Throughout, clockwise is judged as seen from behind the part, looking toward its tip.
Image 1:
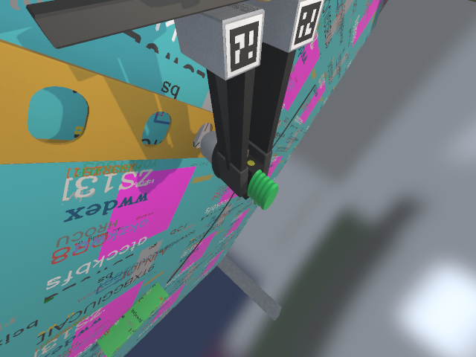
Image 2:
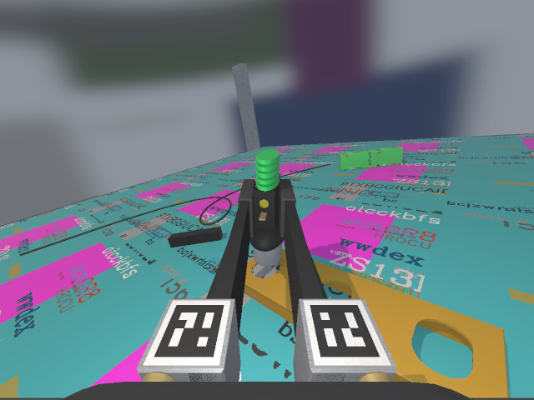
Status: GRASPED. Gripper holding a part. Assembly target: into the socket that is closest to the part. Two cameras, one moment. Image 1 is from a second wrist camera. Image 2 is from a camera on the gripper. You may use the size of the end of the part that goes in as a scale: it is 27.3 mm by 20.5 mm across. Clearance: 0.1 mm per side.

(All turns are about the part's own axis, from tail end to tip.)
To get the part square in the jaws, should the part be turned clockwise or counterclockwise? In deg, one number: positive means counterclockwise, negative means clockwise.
8

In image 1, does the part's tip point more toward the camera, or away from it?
away
